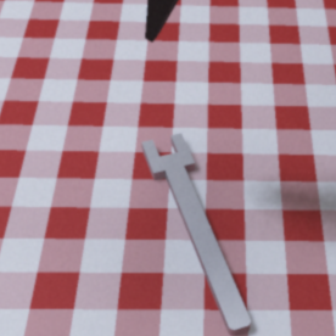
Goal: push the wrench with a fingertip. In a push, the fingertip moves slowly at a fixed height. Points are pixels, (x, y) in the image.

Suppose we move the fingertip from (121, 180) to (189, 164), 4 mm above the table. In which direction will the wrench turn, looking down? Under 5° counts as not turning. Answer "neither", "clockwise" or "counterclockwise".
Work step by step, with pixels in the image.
In the image, it goes mostly right.
The center of mass is at (193, 217).
The push's line passes above the center of mass.
Pushing right, above the center of mass, turns it clockwise.
Answer: clockwise
